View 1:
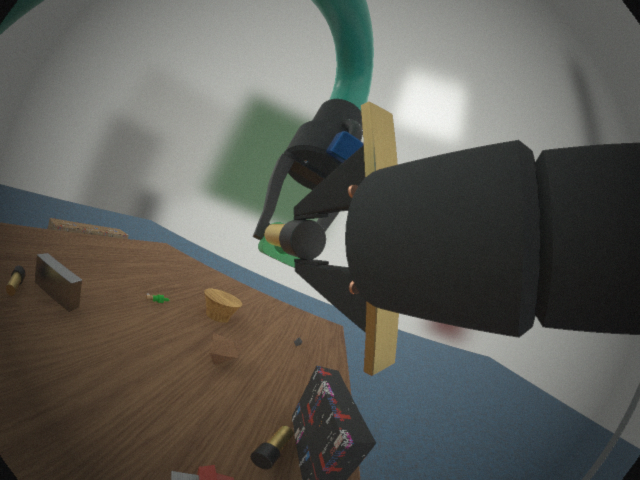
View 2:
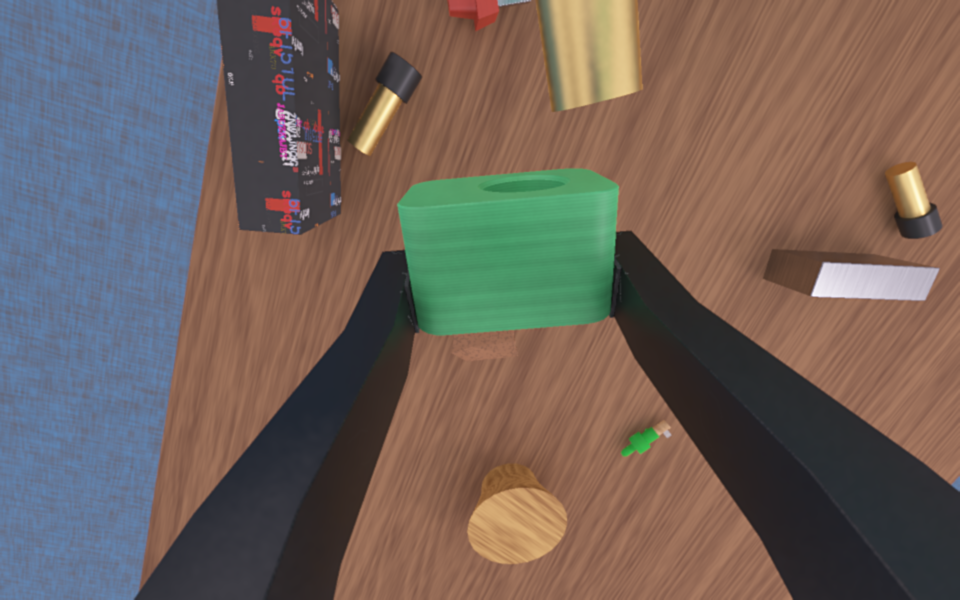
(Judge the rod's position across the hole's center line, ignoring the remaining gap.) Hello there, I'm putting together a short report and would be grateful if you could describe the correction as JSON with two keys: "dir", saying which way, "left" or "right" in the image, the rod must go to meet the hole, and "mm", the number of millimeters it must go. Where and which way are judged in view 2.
{"dir": "left", "mm": 14.8}
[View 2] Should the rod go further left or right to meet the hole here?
left
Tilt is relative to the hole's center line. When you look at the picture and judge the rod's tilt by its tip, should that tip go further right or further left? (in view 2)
The tip should go further left.
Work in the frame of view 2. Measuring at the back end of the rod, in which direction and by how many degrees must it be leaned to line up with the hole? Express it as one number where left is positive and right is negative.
-8.6°
